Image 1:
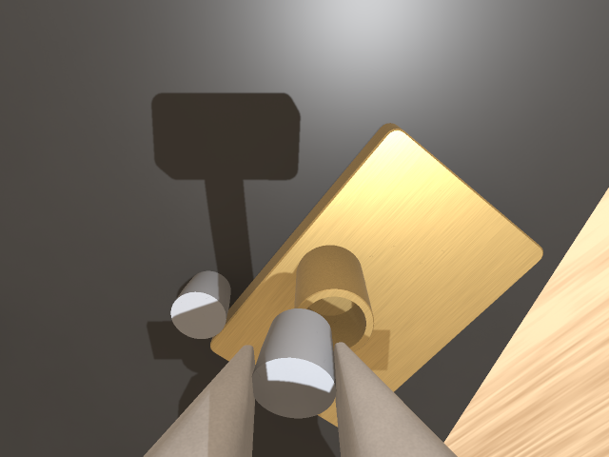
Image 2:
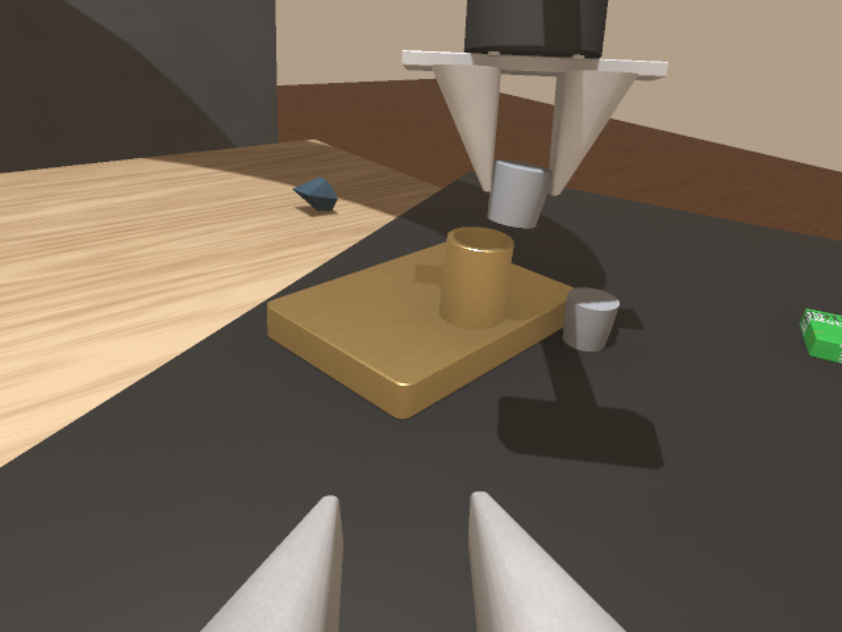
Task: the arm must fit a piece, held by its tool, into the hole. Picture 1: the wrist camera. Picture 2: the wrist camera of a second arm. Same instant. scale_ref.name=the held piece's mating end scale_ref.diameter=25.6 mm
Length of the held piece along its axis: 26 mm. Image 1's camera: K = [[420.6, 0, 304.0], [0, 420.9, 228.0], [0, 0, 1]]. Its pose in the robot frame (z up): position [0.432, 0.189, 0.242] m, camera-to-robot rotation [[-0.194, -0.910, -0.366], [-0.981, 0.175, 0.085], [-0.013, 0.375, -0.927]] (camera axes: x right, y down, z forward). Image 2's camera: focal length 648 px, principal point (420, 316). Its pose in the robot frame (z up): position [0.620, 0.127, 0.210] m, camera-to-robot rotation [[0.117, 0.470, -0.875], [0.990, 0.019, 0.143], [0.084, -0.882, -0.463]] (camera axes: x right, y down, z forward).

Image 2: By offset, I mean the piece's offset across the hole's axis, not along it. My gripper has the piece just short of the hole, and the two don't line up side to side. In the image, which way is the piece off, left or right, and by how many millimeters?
Right, 13 mm

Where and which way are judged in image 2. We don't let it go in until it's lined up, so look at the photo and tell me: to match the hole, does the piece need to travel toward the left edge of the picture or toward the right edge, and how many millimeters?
Toward the left edge, 13 mm

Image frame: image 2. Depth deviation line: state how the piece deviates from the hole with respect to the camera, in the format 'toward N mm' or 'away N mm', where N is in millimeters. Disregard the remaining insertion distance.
toward 4 mm

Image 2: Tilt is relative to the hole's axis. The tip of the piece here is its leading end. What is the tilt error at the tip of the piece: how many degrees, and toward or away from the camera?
7° toward the camera

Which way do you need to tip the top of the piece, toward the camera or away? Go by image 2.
toward

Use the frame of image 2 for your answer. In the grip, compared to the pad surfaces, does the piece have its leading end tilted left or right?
left
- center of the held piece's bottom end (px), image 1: (300, 332)
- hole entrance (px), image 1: (333, 324)
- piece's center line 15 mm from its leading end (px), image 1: (296, 363)
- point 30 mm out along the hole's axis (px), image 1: (338, 378)
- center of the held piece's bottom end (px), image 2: (511, 221)
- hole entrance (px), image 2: (480, 238)
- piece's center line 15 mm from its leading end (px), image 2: (518, 189)
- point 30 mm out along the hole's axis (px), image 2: (489, 176)
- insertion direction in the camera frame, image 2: [-0.08, 0.88, 0.46]
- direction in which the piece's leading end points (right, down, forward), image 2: [-0.17, 0.92, 0.36]
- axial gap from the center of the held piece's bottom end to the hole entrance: 12 mm
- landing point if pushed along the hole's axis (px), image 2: (507, 244)
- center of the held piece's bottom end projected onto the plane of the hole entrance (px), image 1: (301, 315)
